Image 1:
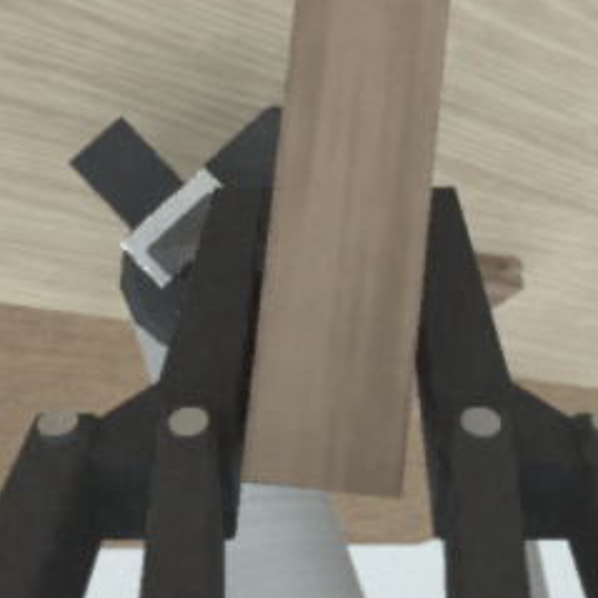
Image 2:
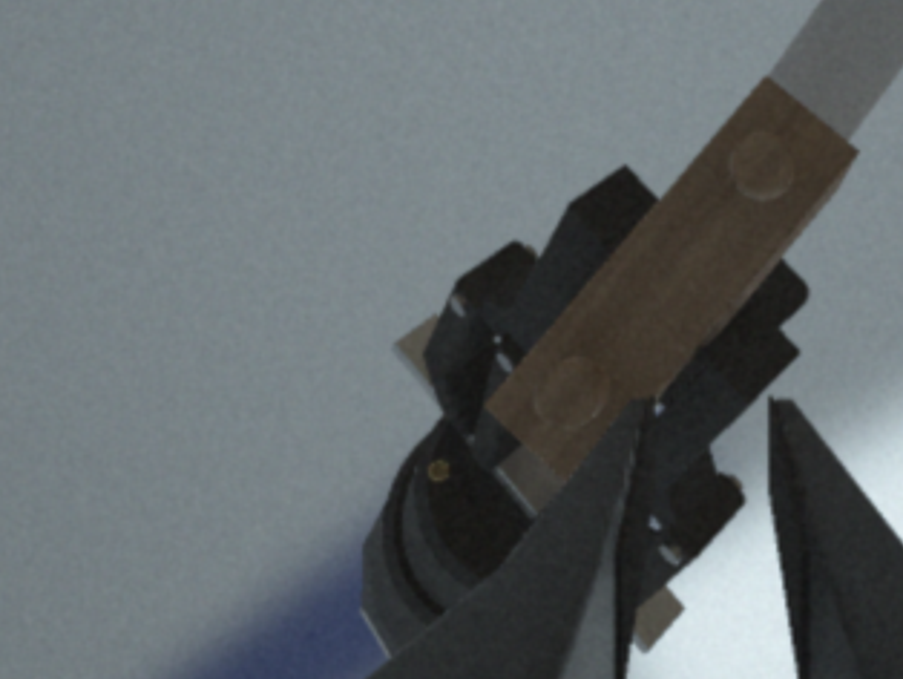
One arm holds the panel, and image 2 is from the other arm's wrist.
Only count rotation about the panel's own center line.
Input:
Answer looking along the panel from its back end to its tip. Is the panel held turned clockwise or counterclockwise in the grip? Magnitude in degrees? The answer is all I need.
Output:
clockwise, 6°
